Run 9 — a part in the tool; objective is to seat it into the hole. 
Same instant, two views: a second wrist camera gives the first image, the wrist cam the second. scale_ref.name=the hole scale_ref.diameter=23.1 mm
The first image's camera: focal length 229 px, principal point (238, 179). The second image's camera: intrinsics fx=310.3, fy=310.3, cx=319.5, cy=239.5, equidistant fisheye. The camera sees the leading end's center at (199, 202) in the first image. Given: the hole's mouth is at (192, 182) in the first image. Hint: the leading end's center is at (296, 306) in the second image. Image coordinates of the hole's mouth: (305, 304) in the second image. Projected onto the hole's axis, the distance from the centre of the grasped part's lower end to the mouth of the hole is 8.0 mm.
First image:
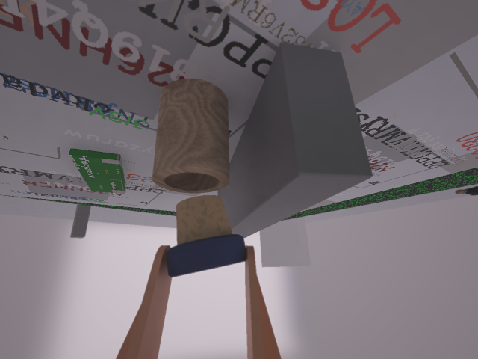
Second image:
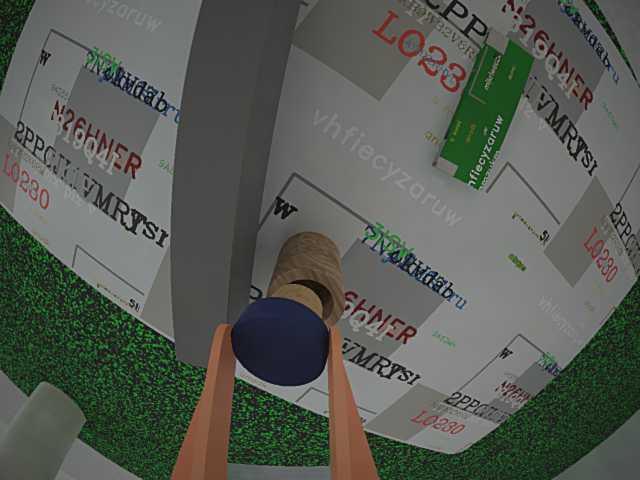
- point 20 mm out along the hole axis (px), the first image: (190, 229)
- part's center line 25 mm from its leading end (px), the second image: (277, 350)
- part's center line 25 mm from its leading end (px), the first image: (208, 263)

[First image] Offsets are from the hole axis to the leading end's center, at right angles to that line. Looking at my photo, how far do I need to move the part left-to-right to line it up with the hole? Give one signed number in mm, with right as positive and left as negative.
-3.4 mm
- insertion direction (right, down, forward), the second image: [0.01, -0.37, 0.93]
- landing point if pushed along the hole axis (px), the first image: (200, 185)
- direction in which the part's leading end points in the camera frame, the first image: [-0.20, -0.92, 0.34]

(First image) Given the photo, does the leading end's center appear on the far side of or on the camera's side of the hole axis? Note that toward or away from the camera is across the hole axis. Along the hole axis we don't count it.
far side

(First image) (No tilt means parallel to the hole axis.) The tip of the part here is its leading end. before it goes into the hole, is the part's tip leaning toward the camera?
no

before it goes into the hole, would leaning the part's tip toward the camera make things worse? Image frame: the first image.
no
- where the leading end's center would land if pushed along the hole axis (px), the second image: (298, 295)

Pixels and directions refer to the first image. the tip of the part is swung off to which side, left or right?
left

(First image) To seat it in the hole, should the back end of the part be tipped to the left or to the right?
left
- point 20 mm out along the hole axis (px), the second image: (302, 335)
